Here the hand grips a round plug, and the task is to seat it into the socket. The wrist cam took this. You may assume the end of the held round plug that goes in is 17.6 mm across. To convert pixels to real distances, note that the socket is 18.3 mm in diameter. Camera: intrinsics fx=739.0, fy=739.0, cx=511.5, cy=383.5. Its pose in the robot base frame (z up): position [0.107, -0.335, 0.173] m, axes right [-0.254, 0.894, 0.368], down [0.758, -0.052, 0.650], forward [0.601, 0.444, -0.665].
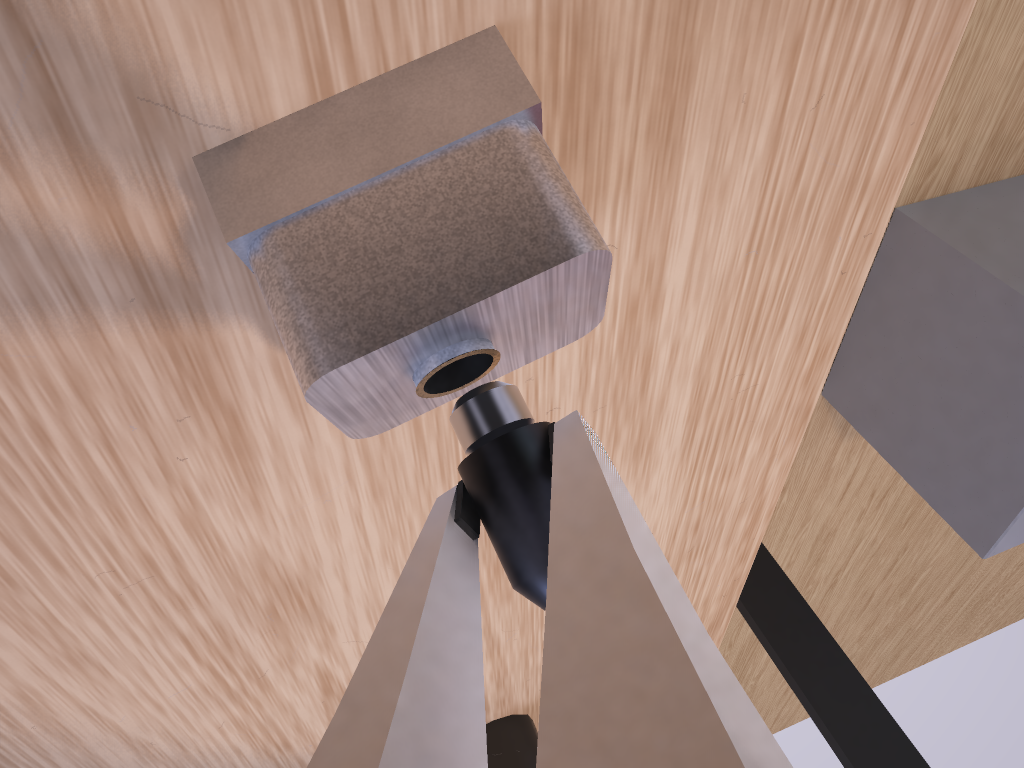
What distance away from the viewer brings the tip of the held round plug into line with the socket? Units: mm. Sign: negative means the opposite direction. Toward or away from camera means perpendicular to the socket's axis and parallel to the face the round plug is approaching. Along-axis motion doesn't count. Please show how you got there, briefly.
Tip at (479, 394), socket at (458, 374)
Gap along the axis ≈ 8.0 mm
Pushed straight in, it lands at (465, 365)
Its miss has a component of 4.7 px toward the viewer
Scale that way ≈ 1.43 px/mm
Offset = 4.7 / 1.43 = 3.3 mm
=> 3.3
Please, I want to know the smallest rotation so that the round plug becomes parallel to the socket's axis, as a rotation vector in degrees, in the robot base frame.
[0, 0, 0]
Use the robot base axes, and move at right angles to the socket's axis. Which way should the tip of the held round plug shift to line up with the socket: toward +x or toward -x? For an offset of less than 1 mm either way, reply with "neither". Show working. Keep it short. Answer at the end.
Move to the right ≈ -2.2 mm, along [-0.53, 0.85, 0.01]
Move away from the viewer ≈ 3.3 mm, along [0.77, 0.48, -0.42]
x: -2.2 × -0.53 + 3.3 × 0.77 = 3.7 mm
=> +x
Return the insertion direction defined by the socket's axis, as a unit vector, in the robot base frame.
[-0.36, -0.21, -0.91]
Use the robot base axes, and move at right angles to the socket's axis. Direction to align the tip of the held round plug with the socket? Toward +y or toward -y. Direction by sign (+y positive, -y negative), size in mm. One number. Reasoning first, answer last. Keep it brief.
Move to the right ≈ -2.2 mm, along [-0.53, 0.85, 0.01]
Move away from the viewer ≈ 3.3 mm, along [0.77, 0.48, -0.42]
y: -2.2 × 0.85 + 3.3 × 0.48 = -0.3 mm
=> -0.3
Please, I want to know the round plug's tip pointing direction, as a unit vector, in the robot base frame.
[-0.36, -0.21, -0.91]
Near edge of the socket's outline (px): (452, 362)
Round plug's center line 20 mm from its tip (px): (516, 471)
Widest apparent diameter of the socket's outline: 76 px
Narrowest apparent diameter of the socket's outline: 26 px
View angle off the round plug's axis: 72°
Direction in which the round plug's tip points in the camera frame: [-0.43, -0.85, 0.30]
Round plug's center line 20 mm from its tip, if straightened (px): (516, 471)
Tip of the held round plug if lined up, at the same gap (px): (472, 402)
